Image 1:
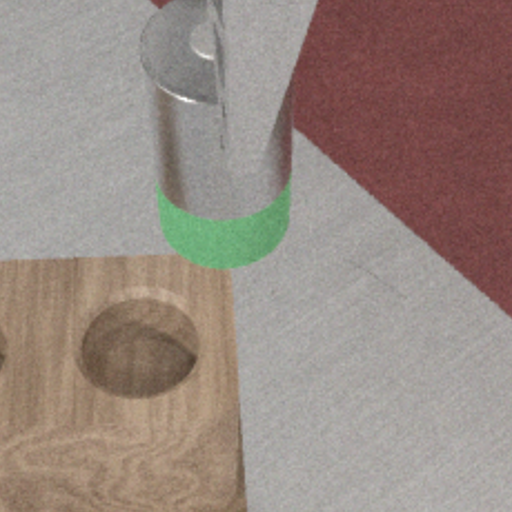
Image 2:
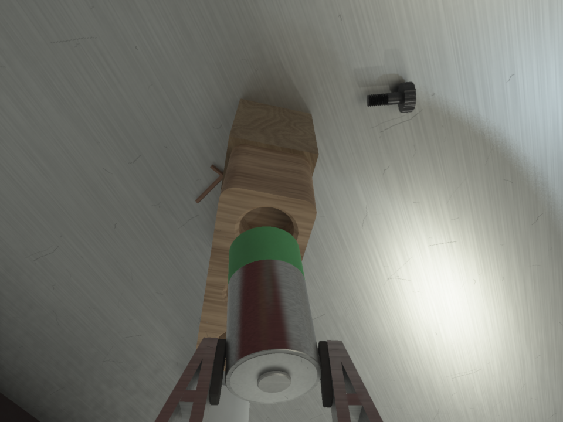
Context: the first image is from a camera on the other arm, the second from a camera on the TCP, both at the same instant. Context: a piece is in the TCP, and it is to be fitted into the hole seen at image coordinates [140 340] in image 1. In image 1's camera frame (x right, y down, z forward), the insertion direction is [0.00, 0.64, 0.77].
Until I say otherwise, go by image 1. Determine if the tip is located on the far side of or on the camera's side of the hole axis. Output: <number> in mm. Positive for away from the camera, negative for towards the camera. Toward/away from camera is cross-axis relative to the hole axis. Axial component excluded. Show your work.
Image 1: tip at (224, 215), hole at (140, 340)
Image 2: tip at (264, 253), hole at (266, 232)
Let g be the gap along the axis, d the offset away from image 1's camera, and s the offset to the right in image 1
s ≈ 18.8 mm
In image 1 it looks 23.5 mm out along the axis: 0.56 g + 0.82 d - 0.05 s = 23.5
In image 2 it looks -0.3 mm across the axis (right is positive): -0.99 d + 0.14 s = -0.3
Solving: g = 39.3 mm, d = 3.0 mm
Answer: 3.0
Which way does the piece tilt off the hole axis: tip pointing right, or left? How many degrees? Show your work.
Tip at (224, 215)
20 mm back along its center line: (222, 154)
If it were straight, that would be at (225, 146)
The difference has a component of 3.7 px left
At about 5.36 px/mm, that's 3.7 / 5.36 = 0.7 mm
Its rear end leans asin(0.7 / 20) = 2° that way, so its tip points right
Answer: Right, 2 degrees
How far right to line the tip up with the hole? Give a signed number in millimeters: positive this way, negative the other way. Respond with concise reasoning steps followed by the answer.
Tip at (224, 215), hole at (140, 340)
Gap along the axis ≈ 38.9 mm
Pushed straight in, it lands at (223, 326)
Its miss has a component of 83.3 px right
Scale that way ≈ 4.44 px/mm
Offset = 83.3 / 4.44 = 18.8 mm
Answer: -18.8
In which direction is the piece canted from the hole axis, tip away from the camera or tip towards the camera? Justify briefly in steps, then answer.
If it were straight, the piece would be seen about 40° from end-on
It's seen about 35° from end-on
Its rear end leans 40 - 35 = 5° towards the camera, so its tip points away from the camera
Answer: Away
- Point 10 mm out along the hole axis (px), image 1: (138, 314)
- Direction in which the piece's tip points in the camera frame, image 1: [0.02, 0.56, 0.83]
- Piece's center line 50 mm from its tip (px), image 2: (274, 379)
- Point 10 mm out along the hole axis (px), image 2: (265, 245)
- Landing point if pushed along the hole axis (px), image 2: (267, 198)
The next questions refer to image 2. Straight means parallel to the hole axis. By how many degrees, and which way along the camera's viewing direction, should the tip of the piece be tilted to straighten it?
3° away from the camera
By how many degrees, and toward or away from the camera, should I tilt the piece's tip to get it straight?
3 degrees, away from the camera.
